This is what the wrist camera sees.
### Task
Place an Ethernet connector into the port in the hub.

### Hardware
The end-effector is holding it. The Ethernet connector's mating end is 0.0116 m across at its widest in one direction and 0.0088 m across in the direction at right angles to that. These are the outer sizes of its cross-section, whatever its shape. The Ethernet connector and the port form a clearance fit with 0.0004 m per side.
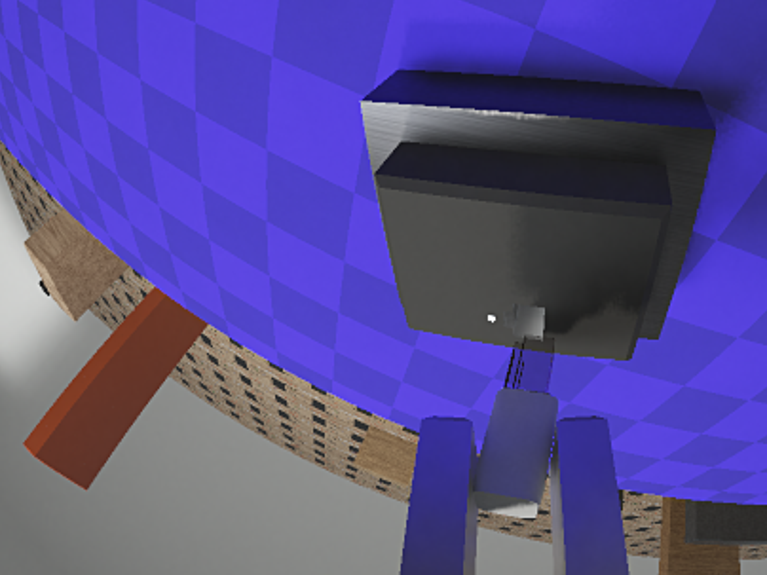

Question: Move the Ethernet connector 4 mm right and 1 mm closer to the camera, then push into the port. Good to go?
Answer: No. That move goes the wrong way. Shift the Ethernet connector 4 mm left and 1 mm closer to the camera. Then slide it straight in.

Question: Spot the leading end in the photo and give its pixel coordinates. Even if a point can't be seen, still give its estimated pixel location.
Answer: [539, 350]

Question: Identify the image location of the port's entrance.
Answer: [528, 322]

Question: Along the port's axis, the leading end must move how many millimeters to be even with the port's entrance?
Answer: 7 mm

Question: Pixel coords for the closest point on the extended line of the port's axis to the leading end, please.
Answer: [522, 345]

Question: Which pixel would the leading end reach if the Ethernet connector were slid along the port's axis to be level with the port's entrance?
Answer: [543, 328]
